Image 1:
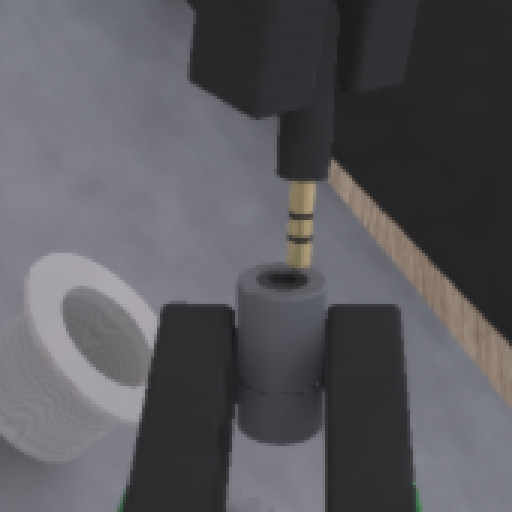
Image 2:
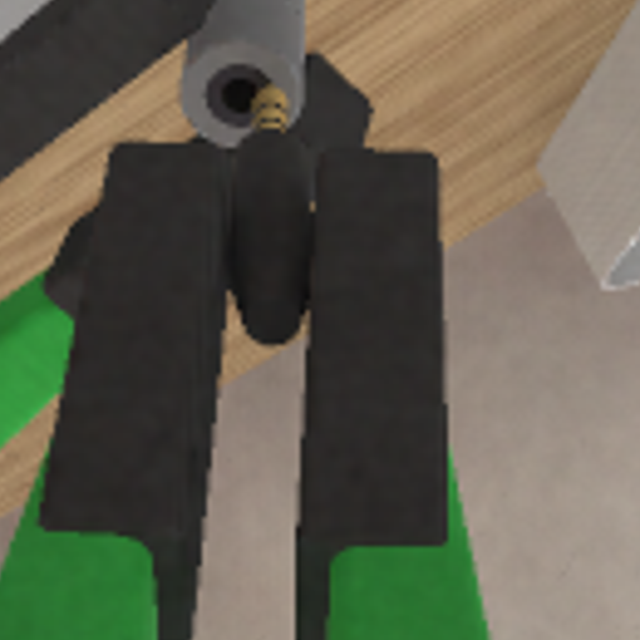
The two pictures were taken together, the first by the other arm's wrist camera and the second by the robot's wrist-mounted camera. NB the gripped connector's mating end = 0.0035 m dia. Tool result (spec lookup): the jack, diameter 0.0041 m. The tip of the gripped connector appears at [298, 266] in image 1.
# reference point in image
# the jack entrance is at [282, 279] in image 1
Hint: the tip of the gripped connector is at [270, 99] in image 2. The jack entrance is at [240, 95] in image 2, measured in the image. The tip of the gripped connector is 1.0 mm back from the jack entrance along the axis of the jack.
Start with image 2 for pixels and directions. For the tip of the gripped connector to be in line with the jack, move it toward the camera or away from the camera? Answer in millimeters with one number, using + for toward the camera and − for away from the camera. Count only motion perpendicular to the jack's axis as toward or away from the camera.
-0.4
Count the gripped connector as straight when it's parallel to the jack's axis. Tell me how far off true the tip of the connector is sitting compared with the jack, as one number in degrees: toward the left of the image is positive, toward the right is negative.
2°
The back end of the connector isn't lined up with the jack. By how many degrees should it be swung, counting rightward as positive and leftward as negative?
-2°
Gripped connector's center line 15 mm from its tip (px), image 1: [303, 167]
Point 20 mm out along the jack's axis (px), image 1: [285, 145]
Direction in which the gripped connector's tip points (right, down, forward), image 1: [-0.05, 0.97, 0.25]
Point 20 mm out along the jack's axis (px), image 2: [230, 187]
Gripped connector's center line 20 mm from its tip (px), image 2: [271, 191]
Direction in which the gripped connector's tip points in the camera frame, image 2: [-0.03, -0.32, 0.95]
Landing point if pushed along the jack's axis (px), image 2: [271, 95]
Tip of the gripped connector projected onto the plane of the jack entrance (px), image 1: [298, 273]
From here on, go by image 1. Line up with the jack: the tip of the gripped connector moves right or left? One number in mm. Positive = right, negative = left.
-2.2
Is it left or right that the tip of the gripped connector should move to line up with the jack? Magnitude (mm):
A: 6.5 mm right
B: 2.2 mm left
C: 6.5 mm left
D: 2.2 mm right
B
